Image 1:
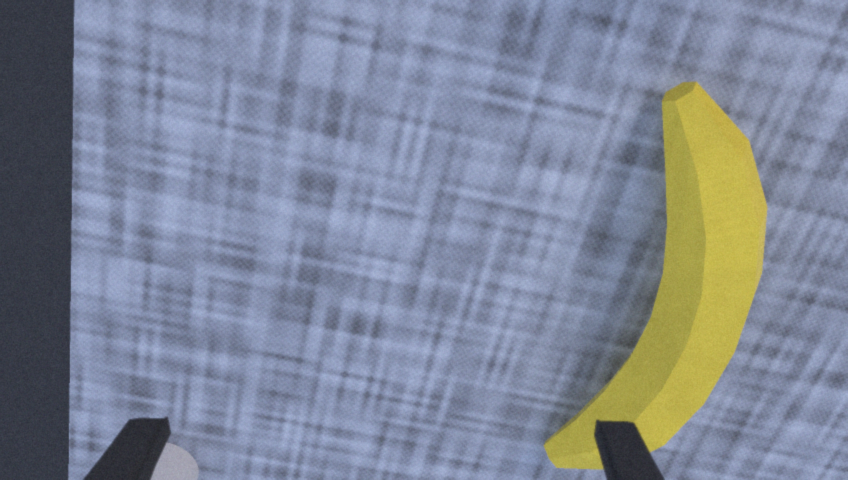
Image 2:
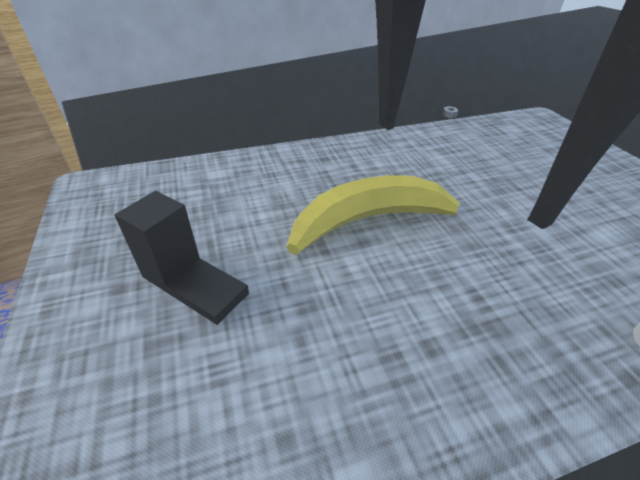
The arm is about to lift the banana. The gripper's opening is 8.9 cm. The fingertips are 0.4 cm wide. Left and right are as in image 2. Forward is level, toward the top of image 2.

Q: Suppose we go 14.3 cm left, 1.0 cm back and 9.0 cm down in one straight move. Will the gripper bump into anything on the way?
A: Yes.
